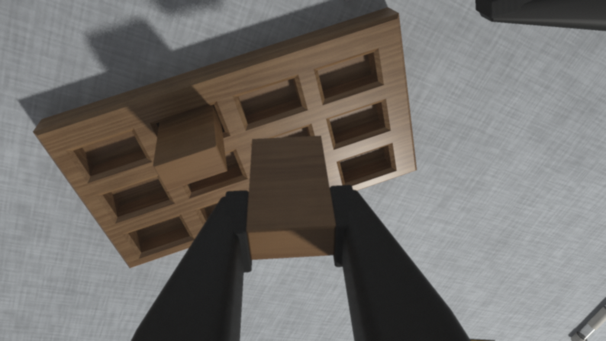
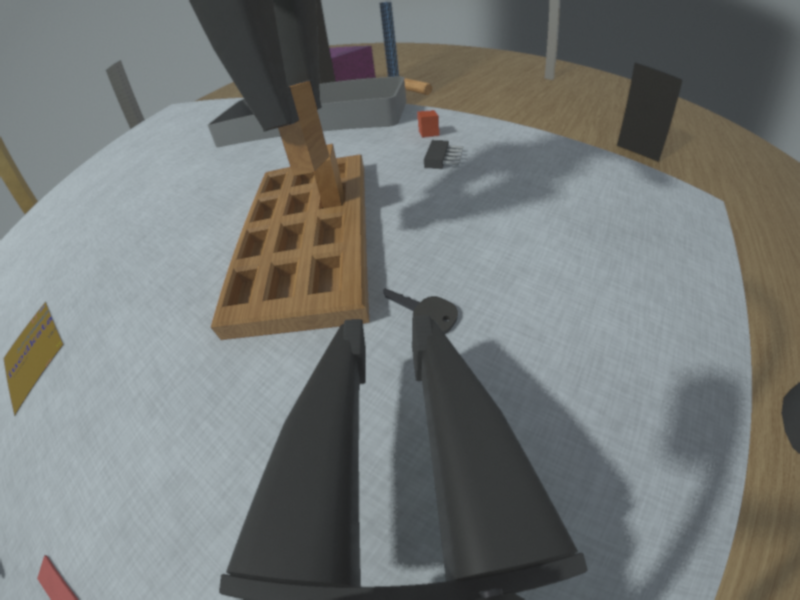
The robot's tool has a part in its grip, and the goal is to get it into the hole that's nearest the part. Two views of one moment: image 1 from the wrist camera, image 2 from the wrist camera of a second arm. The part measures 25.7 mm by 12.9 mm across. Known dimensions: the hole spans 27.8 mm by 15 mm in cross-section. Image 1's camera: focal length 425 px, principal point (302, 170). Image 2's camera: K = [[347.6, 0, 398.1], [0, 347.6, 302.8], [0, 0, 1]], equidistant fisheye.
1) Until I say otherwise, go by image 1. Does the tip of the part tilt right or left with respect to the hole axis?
Right
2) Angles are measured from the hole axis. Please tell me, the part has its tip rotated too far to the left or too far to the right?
Too far to the right.
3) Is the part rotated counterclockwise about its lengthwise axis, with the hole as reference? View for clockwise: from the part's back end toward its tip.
No
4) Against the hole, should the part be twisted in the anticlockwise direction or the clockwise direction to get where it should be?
anticlockwise
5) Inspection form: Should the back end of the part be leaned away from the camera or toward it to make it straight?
The back end should be leaned 4° toward the camera.
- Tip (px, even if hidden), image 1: (287, 150)
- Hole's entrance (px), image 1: (271, 103)
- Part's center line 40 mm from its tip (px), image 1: (291, 226)
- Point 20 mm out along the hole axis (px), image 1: (278, 121)
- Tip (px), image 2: (312, 166)
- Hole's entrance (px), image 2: (329, 228)
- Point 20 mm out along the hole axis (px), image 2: (322, 202)
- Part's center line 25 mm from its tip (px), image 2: (300, 125)
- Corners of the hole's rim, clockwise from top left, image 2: (319, 217), (341, 213), (340, 240), (316, 243)
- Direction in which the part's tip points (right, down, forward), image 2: [0.17, 0.74, 0.65]
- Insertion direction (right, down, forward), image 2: [0.09, 0.63, 0.77]
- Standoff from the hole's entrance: 45 mm
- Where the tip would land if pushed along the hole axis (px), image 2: (329, 227)
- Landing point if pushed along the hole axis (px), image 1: (269, 104)
